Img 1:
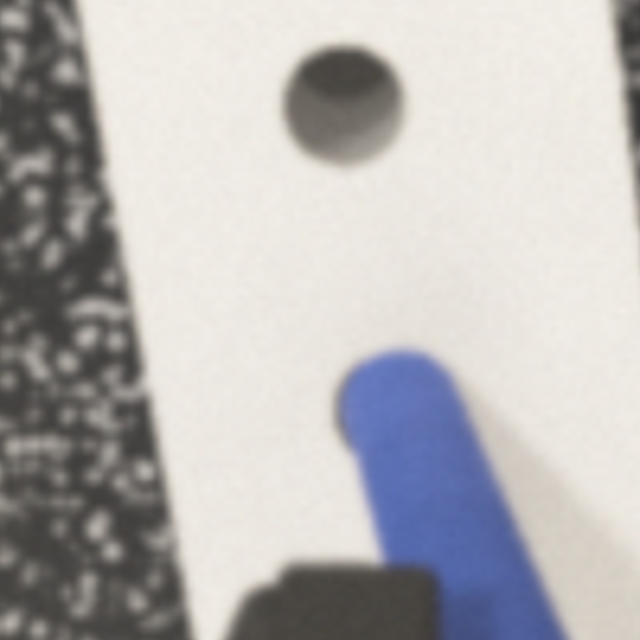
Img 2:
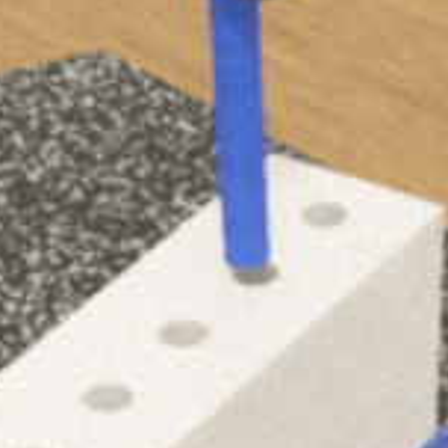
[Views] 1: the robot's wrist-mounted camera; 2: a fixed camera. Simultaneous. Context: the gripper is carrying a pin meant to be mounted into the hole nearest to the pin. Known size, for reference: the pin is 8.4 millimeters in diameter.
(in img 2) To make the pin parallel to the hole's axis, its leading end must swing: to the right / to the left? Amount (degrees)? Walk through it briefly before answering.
Leading end at x=247, y=256
30 mm back along its center line: x=238, y=98
If it were straight, that would be at x=246, y=103
The difference has a component of 7.7 px to the left
At about 5.96 px/mm, that's 7.7 / 5.96 = 1.3 mm
Its back end leans asin(1.3 / 30) = 2° that way, so its leading end points to the right
Answer: left, 2 degrees
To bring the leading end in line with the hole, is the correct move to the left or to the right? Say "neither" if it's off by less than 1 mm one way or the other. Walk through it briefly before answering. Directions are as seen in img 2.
Leading end at x=247, y=256, hole at x=255, y=273
Gap along the axis ≈ 3.8 mm
Pushed straight in, it lands at x=247, y=275
Its miss has a component of 7.9 px to the left
Scale that way ≈ 5.75 px/mm
Offset = 7.9 / 5.75 = 1.4 mm
Answer: right
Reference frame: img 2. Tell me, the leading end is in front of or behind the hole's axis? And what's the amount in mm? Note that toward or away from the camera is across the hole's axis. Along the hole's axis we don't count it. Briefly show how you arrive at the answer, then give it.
Img 2: leading end at x=247, y=256, hole at x=255, y=273
Img 1: leading end at x=401, y=405, hole at x=392, y=410
Let g be the gap along the axis, d the offset away from img 2's camera, and s the offset to the right in img 2
s ≈ -1.4 mm
In img 2 it looks 2.8 mm out along the axis: 0.84 g + 0.54 d = 2.8
In img 1 it looks 0.6 mm across the axis (right is positive): 0.61 d - 0.79 s = 0.6
Solving: g = 3.9 mm, d = -0.8 mm
Answer: in front, 0.8 mm
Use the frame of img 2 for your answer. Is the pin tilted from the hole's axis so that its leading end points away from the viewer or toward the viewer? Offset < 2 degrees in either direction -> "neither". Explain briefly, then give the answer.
Leading end at x=247, y=256
30 mm back along its center line: x=238, y=98
If it were straight, that would be at x=246, y=103
The difference has a component of 5.6 px away from the viewer
At about 2.99 px/mm, that's 5.6 / 2.99 = 1.9 mm
Its back end leans asin(1.9 / 30) = 4° that way, so its leading end points toward the viewer
Answer: toward
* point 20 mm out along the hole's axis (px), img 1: x=399, y=495
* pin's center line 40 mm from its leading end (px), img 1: x=474, y=615
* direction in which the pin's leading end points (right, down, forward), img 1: [-0.15, -0.25, 0.96]
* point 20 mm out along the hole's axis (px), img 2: x=254, y=172
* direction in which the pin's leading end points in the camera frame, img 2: [0.11, 0.81, 0.58]
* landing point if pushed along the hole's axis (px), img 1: x=400, y=391
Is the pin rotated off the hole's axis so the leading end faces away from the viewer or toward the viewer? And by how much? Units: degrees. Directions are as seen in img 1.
toward, 1 degree
